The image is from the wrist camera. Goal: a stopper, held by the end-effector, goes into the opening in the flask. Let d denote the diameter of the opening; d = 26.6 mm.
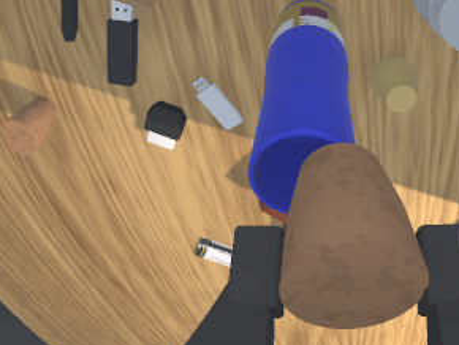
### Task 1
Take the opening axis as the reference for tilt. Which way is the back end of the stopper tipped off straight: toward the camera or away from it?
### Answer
The back end is tipped toward the camera.

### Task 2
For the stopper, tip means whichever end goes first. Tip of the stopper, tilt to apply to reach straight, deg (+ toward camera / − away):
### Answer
3°

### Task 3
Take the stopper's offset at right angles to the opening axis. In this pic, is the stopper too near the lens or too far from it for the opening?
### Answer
Too near

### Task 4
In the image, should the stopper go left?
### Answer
Yes
